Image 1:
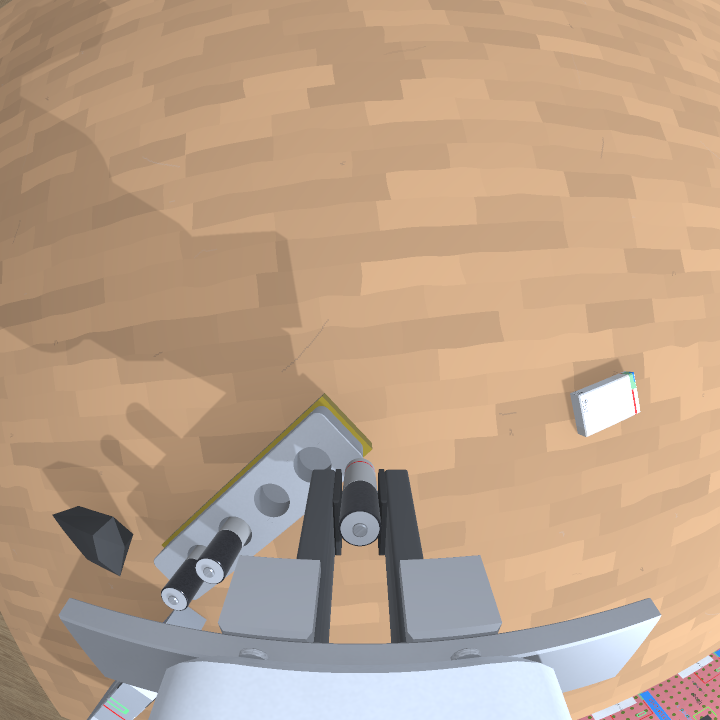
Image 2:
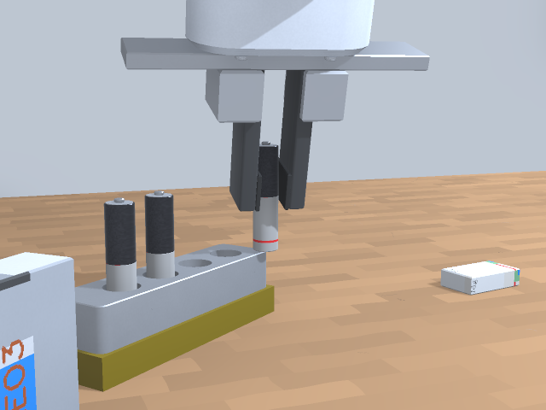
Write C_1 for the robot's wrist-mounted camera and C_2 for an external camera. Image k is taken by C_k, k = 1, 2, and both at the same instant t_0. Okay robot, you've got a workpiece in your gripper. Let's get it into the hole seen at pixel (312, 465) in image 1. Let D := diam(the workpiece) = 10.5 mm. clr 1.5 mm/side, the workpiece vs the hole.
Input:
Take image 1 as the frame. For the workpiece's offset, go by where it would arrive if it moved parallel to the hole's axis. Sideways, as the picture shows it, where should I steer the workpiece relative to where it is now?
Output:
Further left
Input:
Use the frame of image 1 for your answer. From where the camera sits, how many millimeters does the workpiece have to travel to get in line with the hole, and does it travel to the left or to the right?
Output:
16.8 mm, to the left
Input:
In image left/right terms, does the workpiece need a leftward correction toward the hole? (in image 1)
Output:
Yes
